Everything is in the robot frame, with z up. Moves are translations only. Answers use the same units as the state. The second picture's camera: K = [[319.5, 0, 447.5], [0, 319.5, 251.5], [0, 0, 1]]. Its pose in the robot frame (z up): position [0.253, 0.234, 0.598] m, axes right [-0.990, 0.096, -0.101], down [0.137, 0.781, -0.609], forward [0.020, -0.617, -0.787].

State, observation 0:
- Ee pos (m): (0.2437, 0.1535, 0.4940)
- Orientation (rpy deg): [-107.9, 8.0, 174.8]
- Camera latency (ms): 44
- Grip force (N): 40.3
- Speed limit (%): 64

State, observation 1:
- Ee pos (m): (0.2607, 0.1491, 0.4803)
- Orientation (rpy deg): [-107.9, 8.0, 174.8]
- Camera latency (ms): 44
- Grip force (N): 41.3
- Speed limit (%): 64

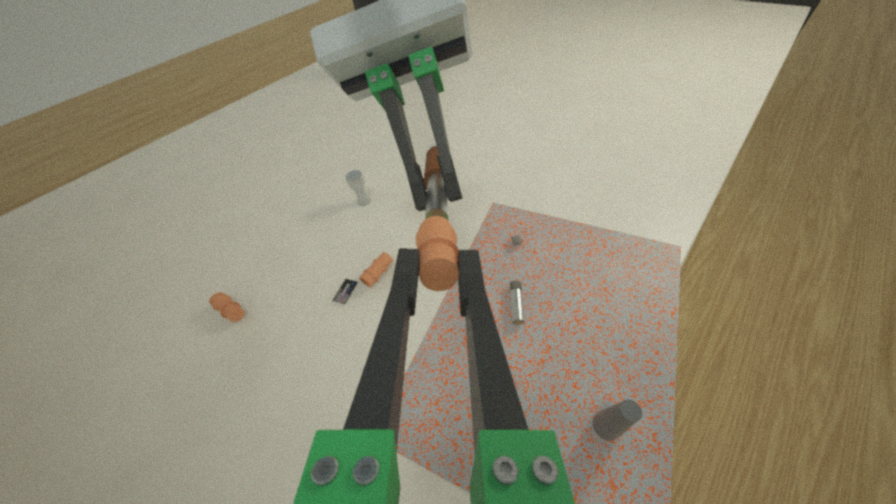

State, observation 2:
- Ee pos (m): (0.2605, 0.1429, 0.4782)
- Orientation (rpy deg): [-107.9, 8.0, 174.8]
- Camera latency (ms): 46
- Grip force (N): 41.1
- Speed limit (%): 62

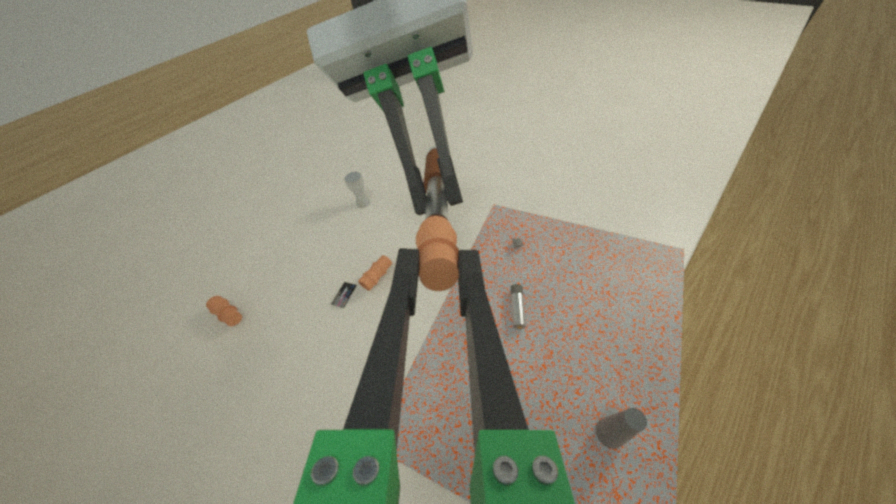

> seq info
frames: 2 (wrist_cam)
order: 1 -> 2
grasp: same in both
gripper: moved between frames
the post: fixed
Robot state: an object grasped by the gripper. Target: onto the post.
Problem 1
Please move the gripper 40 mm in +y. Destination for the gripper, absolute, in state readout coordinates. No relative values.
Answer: (0.2605, 0.1829, 0.4782)
